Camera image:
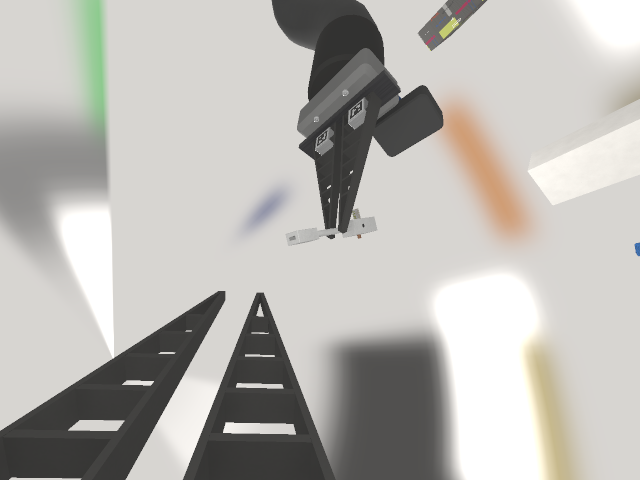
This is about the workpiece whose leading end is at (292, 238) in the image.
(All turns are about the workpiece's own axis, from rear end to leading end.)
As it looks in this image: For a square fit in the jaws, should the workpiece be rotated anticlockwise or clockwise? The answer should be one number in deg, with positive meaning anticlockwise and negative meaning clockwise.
9

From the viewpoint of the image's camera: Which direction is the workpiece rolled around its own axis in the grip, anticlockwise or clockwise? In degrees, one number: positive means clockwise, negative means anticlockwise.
9
